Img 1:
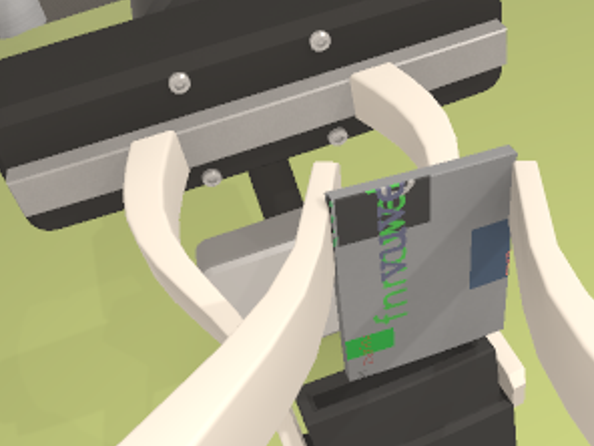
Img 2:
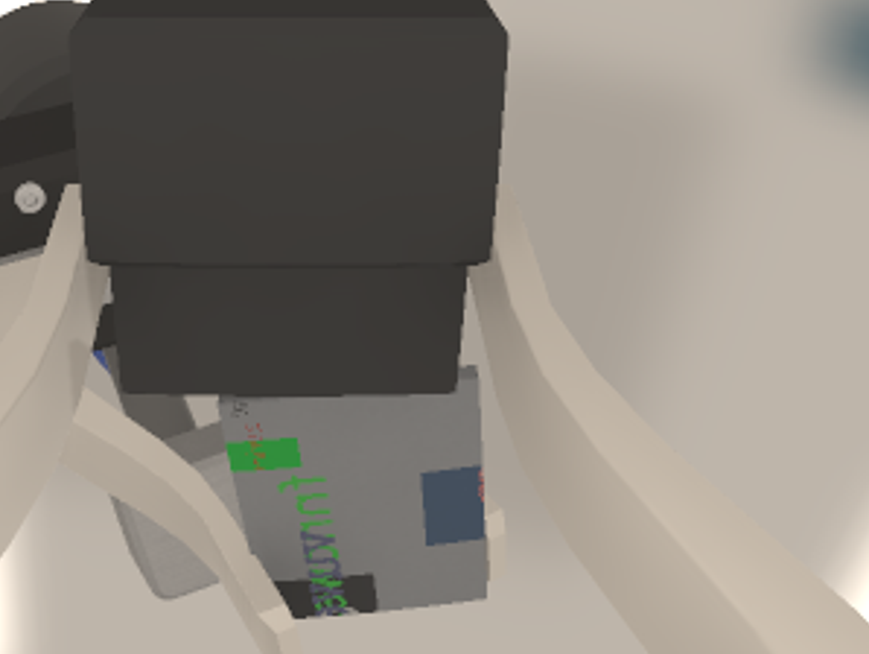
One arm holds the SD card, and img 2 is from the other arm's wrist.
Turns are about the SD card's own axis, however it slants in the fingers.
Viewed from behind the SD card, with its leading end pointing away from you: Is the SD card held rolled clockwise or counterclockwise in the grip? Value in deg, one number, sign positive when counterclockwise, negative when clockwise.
24
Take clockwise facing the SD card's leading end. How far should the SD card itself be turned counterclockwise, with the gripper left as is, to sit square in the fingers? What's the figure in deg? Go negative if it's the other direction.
24
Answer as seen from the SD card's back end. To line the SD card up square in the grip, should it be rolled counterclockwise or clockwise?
Clockwise
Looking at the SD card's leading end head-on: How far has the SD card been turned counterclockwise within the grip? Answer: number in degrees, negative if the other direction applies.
-24
